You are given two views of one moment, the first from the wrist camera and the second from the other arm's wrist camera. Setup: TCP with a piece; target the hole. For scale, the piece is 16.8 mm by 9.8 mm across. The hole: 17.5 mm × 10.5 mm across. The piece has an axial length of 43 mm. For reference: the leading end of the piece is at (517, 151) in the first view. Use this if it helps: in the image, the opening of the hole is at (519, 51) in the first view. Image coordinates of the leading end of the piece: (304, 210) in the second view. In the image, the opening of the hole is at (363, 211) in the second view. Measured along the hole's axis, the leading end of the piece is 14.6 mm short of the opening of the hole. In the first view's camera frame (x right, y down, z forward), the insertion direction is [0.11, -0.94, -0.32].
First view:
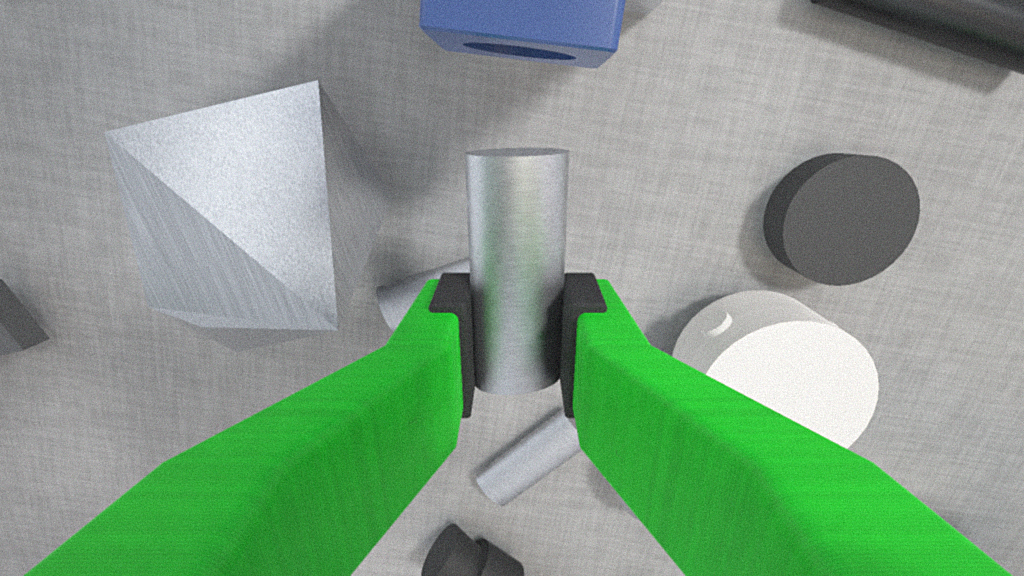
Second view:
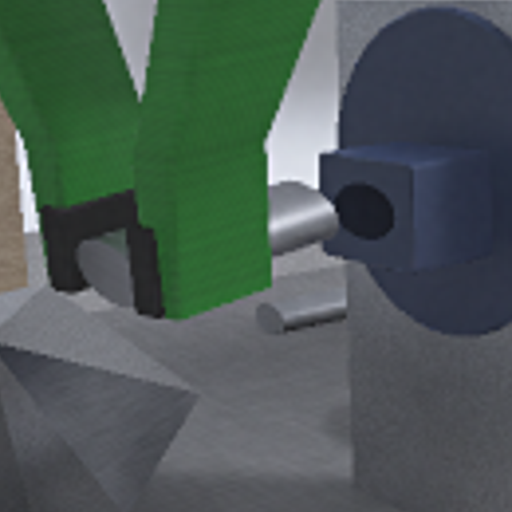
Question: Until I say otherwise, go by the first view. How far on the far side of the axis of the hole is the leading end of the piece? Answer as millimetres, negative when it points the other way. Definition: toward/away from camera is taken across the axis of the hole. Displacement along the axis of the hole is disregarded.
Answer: -2.5

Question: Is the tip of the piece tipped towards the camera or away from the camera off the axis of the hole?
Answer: towards

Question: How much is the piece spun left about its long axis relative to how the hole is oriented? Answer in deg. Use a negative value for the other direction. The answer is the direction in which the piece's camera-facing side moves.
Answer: -15

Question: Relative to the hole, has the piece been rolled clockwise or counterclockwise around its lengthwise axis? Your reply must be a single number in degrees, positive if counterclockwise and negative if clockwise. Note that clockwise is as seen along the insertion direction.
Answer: -15

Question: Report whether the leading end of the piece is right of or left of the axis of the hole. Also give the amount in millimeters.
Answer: 1.4 mm right

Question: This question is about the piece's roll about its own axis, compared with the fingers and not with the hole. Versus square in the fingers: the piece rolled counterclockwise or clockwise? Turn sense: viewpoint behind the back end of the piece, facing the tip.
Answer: clockwise
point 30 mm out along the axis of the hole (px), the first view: (499, 242)
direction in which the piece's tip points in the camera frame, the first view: [0.00, -0.92, -0.40]
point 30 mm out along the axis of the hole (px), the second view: (228, 235)
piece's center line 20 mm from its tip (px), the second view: (218, 237)
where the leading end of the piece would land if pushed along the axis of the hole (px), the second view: (368, 199)
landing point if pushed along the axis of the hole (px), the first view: (529, 50)

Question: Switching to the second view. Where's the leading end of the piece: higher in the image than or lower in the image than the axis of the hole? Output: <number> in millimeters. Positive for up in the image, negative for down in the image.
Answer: 2.1

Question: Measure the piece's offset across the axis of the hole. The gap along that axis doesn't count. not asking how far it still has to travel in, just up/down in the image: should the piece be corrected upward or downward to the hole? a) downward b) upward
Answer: a
